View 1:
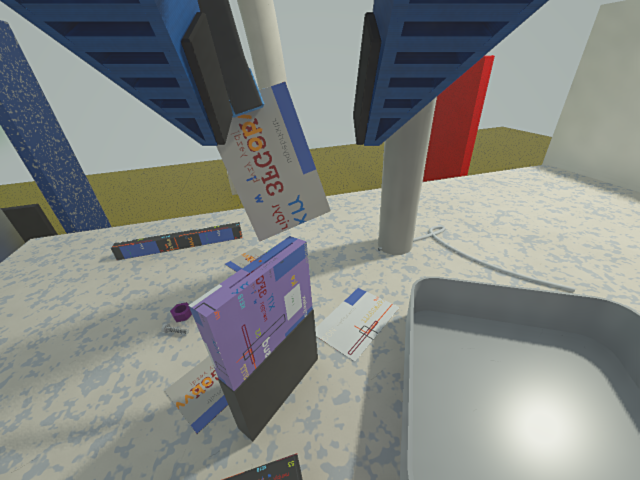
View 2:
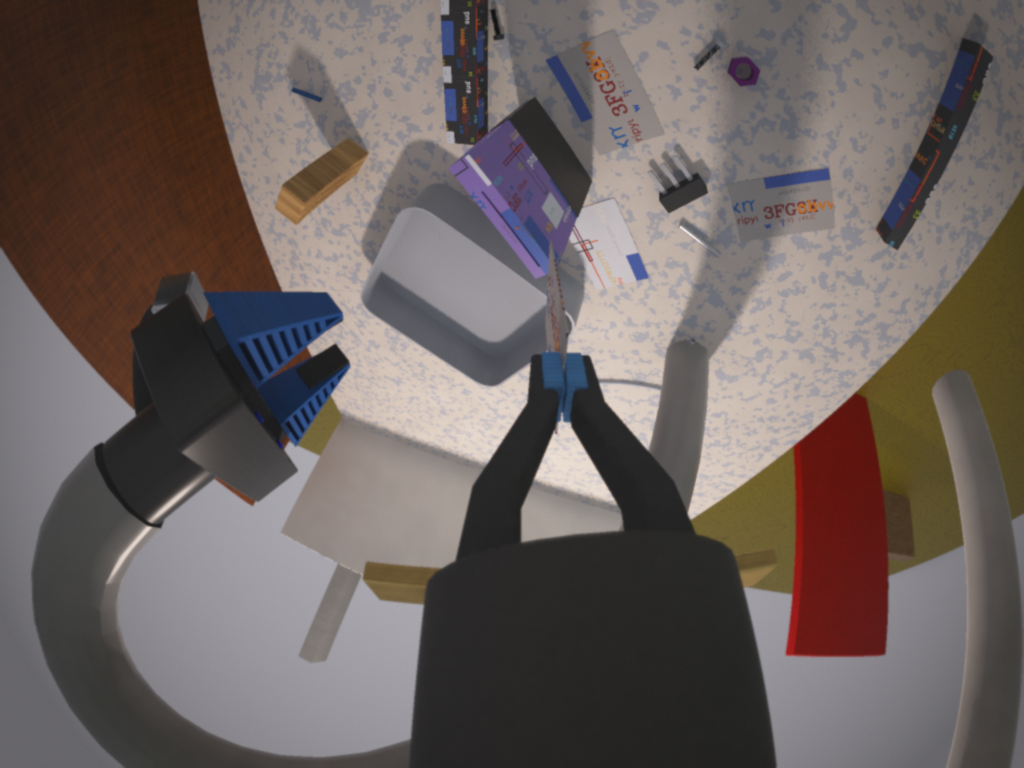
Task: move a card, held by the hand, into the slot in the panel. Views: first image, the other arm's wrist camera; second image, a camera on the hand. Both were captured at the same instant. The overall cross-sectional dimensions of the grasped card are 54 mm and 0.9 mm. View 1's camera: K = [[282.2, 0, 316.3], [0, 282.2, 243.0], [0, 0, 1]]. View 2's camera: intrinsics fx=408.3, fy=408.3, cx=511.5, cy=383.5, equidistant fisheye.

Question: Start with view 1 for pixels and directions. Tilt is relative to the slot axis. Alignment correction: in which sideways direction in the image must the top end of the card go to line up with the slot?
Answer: Right
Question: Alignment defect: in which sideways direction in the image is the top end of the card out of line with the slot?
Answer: Left
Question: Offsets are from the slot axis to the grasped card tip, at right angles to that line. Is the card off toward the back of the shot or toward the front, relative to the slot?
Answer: Toward the back
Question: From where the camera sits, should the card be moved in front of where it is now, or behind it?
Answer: in front
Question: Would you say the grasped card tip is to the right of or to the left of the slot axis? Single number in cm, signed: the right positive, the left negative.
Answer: 2.37
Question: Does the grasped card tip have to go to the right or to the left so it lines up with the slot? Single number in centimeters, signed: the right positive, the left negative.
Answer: -2.37
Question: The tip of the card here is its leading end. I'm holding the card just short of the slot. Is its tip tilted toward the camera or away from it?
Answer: Toward the camera.
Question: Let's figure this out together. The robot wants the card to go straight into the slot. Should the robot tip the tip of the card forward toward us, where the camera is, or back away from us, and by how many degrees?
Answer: Back away from us, 15 degrees.
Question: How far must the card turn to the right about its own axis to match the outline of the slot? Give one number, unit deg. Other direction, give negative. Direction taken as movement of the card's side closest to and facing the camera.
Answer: 35
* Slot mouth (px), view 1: [264, 263]
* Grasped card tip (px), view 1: [295, 226]
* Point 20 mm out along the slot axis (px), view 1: [258, 235]
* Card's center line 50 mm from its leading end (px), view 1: [267, 154]
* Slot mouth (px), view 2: [512, 230]
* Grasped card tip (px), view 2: [548, 284]
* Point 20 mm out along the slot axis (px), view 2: [500, 250]
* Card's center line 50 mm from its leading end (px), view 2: [555, 336]
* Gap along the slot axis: 0.81 cm
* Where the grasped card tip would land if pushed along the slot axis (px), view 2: [551, 276]
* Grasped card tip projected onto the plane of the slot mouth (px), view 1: [297, 236]
